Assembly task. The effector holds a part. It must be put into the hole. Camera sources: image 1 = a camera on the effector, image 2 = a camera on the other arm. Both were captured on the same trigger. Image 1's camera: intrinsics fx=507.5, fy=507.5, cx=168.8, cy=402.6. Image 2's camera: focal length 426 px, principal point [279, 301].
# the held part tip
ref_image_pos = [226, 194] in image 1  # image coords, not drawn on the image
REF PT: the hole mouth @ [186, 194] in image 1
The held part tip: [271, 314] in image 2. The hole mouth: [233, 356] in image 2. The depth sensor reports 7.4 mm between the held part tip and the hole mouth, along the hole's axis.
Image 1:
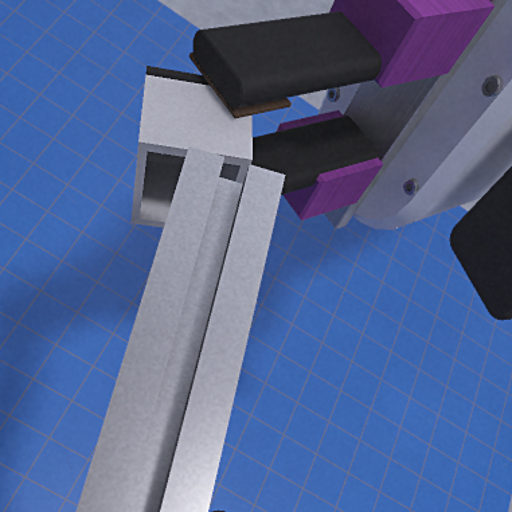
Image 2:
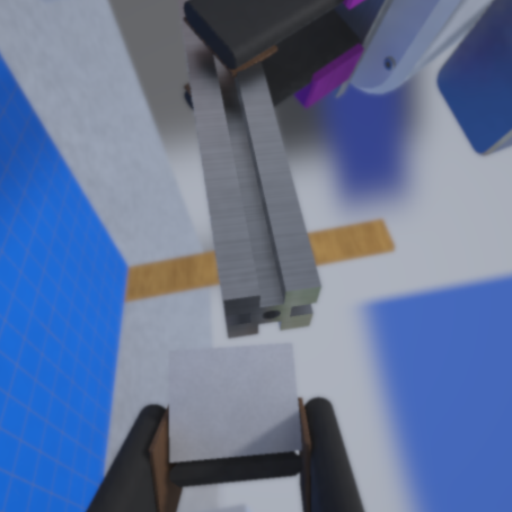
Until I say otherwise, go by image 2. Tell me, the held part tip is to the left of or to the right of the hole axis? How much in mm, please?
right, 9.1 mm
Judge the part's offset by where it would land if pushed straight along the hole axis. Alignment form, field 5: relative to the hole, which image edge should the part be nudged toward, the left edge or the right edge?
Left edge
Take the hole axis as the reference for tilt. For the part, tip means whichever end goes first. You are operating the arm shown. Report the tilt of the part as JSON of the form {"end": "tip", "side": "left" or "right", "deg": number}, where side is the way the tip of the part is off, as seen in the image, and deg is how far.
{"end": "tip", "side": "right", "deg": 6}
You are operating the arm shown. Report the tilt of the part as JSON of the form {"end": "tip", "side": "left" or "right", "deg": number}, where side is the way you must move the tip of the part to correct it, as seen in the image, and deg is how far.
{"end": "tip", "side": "left", "deg": 6}
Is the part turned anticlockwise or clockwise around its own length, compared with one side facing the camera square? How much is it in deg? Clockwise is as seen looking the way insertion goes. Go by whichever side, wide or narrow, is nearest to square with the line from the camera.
anticlockwise, 7°
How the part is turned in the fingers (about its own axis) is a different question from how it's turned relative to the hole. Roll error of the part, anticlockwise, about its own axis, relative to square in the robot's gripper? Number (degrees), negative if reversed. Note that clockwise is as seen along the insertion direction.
-6
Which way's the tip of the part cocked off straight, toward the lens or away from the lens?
Toward
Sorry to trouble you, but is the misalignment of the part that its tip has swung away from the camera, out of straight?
No
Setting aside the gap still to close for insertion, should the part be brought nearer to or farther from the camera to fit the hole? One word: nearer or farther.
farther
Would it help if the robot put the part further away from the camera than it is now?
Yes
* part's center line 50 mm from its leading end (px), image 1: [169, 406]
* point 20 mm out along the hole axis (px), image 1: [182, 262]
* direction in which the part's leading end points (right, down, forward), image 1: [0.25, -0.92, 0.30]
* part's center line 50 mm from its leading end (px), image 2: [237, 150]
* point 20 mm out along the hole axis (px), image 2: [228, 274]
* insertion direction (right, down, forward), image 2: [0.08, 0.96, -0.28]
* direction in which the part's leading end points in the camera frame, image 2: [0.19, 0.88, -0.44]
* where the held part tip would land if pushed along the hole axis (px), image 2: [273, 347]
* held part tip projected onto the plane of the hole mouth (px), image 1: [226, 169]
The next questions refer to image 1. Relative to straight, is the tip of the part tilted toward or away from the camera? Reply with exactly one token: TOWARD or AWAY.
TOWARD
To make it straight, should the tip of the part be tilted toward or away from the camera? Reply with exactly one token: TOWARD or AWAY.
AWAY
